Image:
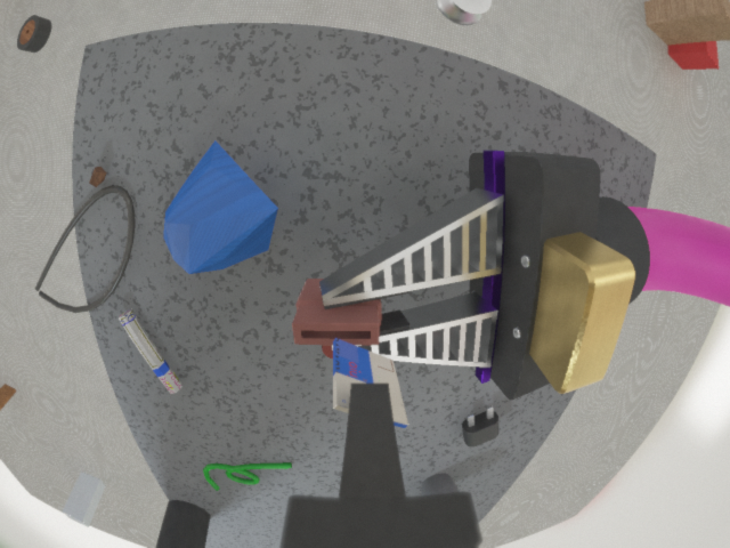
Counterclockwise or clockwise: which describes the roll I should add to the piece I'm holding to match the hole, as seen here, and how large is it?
Counterclockwise, 29°.
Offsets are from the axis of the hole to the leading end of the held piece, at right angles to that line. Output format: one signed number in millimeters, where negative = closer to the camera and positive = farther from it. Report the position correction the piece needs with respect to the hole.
-5
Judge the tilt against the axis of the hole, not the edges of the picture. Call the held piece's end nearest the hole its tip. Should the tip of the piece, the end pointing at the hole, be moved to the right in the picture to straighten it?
Yes
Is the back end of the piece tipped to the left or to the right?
right
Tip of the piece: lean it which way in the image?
Right
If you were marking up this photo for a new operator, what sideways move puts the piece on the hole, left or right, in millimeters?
Left, 11 mm
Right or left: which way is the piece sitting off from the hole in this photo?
right
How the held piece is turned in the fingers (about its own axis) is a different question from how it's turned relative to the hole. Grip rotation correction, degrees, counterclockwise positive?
+29°
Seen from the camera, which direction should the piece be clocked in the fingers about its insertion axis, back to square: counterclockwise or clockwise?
counterclockwise
